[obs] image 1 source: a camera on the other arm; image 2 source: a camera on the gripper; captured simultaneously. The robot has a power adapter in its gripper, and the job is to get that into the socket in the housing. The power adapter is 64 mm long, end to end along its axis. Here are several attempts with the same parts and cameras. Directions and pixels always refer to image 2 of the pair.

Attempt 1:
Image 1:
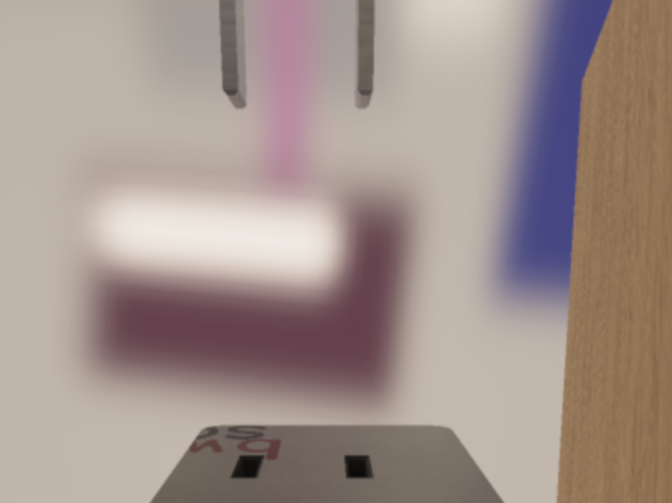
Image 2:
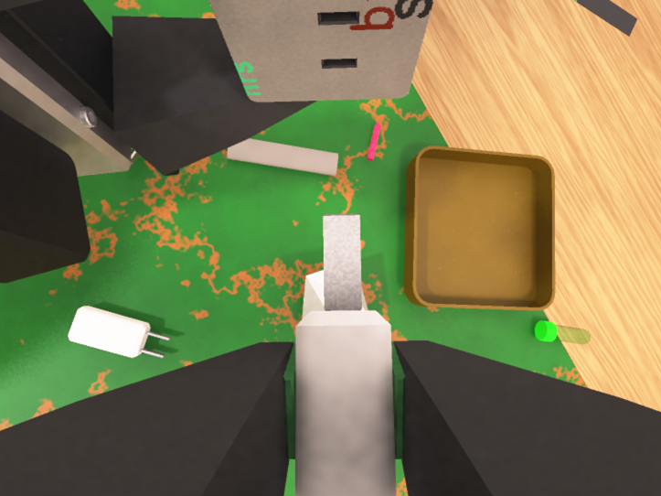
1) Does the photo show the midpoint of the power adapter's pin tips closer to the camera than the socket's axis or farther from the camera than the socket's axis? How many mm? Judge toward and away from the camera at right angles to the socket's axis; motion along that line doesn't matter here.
0.0 mm
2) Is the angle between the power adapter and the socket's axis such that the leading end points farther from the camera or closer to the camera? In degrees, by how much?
0.0 degrees
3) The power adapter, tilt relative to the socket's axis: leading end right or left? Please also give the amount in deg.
0.0 degrees

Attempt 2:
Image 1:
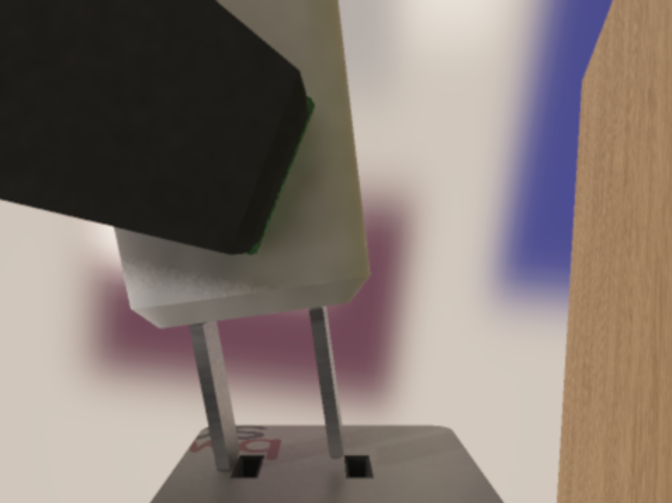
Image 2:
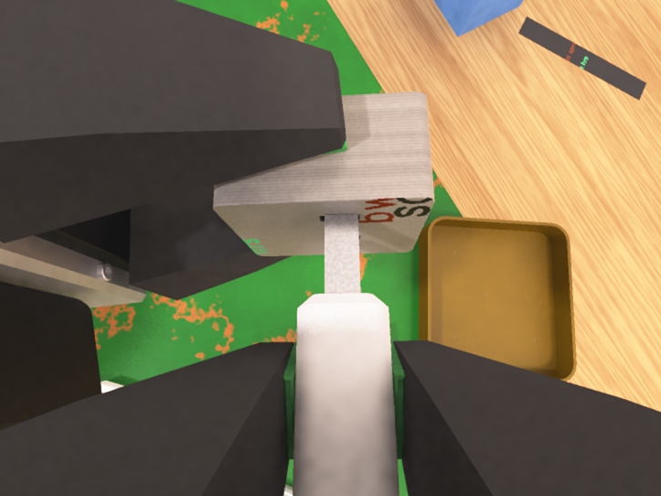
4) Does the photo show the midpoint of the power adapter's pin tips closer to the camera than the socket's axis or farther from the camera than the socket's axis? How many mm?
2.3 mm closer
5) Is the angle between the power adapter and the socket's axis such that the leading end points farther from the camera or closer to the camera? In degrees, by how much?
7.8 degrees farther
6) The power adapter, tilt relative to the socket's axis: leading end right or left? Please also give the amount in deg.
0.1 degrees left

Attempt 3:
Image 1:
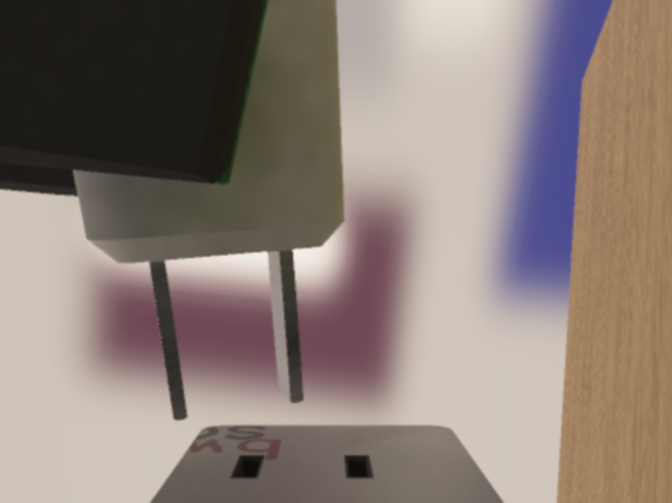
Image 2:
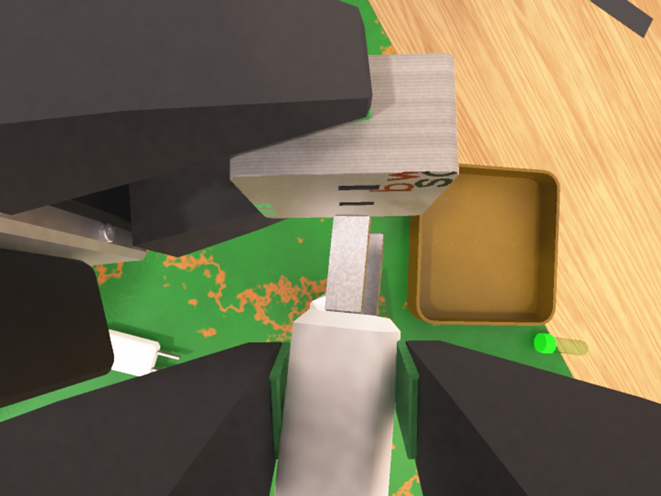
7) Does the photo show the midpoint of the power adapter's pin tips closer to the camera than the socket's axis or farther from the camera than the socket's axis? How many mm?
7.5 mm closer
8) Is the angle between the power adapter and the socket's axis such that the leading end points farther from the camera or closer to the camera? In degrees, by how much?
3.2 degrees farther
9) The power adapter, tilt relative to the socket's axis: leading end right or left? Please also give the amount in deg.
6.2 degrees right
